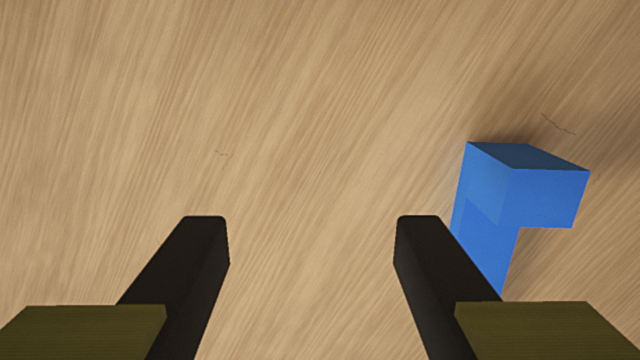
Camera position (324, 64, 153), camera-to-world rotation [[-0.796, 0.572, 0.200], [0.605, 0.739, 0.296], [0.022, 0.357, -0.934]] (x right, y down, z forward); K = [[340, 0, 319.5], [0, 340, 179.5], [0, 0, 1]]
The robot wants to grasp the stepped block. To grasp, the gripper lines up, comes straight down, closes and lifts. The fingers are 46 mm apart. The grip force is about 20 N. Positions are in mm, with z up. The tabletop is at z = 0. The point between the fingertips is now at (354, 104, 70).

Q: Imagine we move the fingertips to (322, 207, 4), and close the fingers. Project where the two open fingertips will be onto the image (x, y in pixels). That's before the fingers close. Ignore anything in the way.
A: (435, 275) and (521, 275)

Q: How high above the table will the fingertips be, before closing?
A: 4 mm

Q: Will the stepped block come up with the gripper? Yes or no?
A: Yes
